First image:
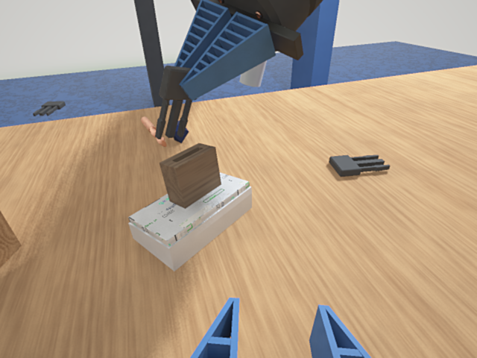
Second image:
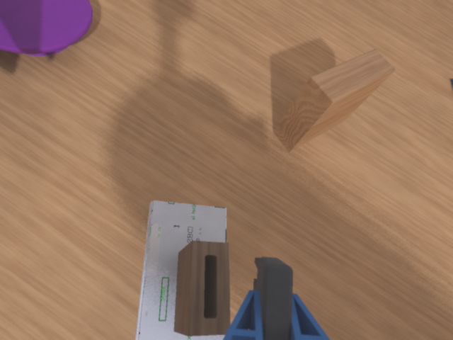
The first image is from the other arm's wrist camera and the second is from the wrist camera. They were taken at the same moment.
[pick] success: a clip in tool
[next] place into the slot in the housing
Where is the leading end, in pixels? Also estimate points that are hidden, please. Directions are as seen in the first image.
[169, 136]
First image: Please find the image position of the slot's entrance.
[188, 154]
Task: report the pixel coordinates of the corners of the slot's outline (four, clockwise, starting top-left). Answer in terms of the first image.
[171, 160], [198, 146], [203, 148], [176, 162]
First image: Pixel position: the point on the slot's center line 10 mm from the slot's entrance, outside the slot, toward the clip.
[185, 140]
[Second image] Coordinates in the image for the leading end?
[258, 284]
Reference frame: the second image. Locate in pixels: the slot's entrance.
[210, 285]
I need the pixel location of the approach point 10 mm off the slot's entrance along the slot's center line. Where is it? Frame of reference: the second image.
[218, 283]
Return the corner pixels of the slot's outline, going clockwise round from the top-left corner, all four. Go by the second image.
[205, 254], [217, 255], [216, 318], [203, 318]
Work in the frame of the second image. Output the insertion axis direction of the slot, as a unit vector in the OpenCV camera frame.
[-0.34, 0.42, 0.84]
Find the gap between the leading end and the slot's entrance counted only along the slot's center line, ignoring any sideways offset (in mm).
9.7
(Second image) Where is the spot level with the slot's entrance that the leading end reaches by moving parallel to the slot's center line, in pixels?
[249, 286]
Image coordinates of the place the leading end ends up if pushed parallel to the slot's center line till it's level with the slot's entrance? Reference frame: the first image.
[172, 149]
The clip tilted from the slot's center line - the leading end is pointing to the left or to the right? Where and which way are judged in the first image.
left
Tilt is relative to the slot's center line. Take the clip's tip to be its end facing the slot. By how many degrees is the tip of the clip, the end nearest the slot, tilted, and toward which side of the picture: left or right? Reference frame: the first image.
24° to the left
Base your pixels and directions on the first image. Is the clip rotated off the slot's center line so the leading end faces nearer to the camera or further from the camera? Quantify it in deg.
9 degrees further
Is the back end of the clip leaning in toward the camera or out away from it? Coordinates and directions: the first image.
toward
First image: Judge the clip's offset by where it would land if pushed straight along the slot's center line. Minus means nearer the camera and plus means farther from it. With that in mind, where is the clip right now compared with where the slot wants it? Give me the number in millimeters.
+14.3 mm
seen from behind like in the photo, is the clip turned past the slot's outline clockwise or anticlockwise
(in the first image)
clockwise
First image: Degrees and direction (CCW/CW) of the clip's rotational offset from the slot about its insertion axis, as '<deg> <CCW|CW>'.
3 CW
